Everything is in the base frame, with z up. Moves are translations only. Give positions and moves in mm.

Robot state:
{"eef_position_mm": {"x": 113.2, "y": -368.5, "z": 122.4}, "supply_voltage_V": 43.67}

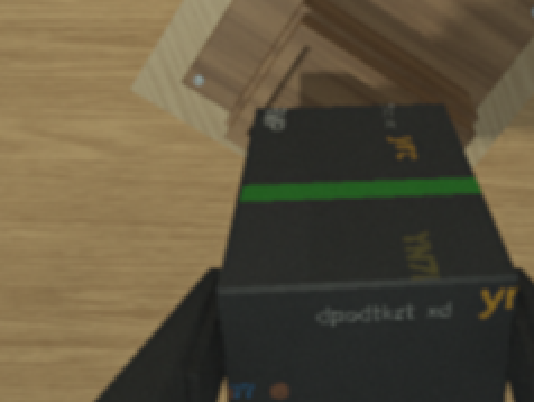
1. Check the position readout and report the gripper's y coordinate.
-368.5
